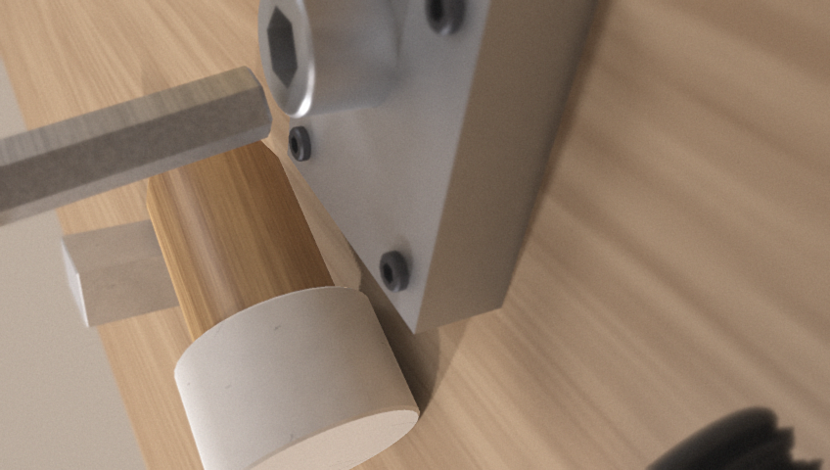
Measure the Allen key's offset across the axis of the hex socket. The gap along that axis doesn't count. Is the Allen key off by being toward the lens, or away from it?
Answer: Away from the lens, 3.4 mm.
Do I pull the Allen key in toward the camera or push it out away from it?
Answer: Pull it in toward the camera, 3.4 mm.
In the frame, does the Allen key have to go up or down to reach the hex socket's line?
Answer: It has to go up in the frame.
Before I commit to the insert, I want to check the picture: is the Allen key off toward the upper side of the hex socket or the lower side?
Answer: It's off toward the lower side in the picture.
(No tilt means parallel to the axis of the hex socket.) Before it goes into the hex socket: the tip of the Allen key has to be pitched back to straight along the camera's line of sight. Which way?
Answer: Away from the lens
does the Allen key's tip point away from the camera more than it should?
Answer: no
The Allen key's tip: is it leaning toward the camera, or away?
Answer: toward
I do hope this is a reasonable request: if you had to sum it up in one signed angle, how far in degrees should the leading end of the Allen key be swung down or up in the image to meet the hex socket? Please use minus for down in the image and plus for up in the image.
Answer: -10°
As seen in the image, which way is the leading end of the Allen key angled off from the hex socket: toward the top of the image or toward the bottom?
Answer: top
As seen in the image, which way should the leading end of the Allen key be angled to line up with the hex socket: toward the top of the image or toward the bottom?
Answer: bottom
